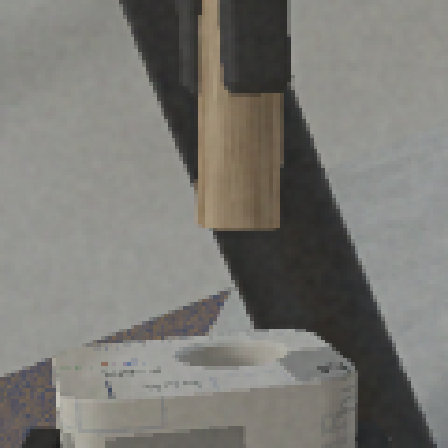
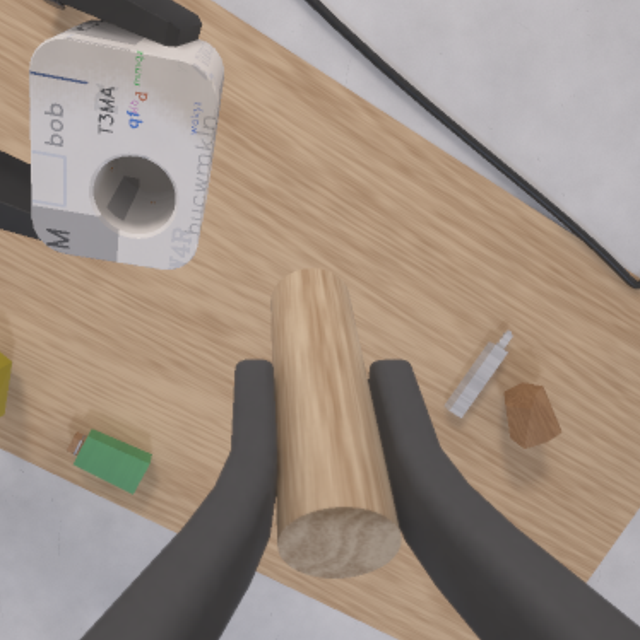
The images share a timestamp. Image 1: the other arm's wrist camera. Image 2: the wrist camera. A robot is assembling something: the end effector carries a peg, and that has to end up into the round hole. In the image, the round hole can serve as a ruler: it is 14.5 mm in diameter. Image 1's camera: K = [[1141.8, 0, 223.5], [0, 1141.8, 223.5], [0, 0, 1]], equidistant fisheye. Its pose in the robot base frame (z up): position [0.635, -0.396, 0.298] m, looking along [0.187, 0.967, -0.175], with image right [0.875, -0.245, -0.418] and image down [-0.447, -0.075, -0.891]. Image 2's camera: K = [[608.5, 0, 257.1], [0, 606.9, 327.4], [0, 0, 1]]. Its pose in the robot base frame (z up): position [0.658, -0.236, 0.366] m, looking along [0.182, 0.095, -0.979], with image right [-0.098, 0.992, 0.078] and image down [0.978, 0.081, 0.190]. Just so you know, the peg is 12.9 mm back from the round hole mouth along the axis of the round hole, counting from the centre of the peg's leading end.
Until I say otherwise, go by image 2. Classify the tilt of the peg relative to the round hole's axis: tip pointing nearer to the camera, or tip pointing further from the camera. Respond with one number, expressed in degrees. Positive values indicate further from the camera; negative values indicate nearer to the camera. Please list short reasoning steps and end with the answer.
Tip at [310, 302]
30 mm back along its center line: [325, 431]
If it were straight, that would be at [327, 418]
The difference has a component of 13.9 px further from the camera
At about 5.91 px/mm, that's 13.9 / 5.91 = 2.4 mm
Its tail end leans asin(2.4 / 30) = 5° that way, so its tip points nearer to the camera
Answer: -5
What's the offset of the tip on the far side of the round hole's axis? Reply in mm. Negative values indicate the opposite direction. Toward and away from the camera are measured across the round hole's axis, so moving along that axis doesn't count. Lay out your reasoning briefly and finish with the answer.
Image 2: tip at [310, 302], round hole at [134, 197]
Image 1: tip at [237, 225], round hole at [231, 352]
Let g be the gap along the axis, d the offset away from image 2's camera, and s the offset to the right in image 2
s ≈ 32.5 mm
In image 2 it looks 2.3 mm out along the axis: 0.4 g + 0.85 d - 0.34 s = 2.3
In image 1 it looks 20.6 mm out along the axis: 0.97 g + 0.05 d + 0.23 s = 20.6
Solving: g = 13.0 mm, d = 9.6 mm
Answer: +9.6
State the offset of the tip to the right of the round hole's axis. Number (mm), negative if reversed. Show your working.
Tip at [310, 302], round hole at [134, 197]
Gap along the axis ≈ 12.9 mm
Pushed straight in, it lands at [305, 267]
Its miss has a component of 178.0 px to the right
Scale that way ≈ 5.49 px/mm
Offset = 178.0 / 5.49 = 32.4 mm
Answer: +32.4
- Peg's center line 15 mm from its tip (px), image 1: [239, 133]
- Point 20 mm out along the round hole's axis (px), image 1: [224, 206]
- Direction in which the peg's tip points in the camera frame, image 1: [-0.02, 0.99, 0.10]
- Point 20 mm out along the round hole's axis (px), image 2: [111, 245]
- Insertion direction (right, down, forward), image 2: [0.00, -0.54, 0.84]
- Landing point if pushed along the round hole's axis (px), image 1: [241, 303]
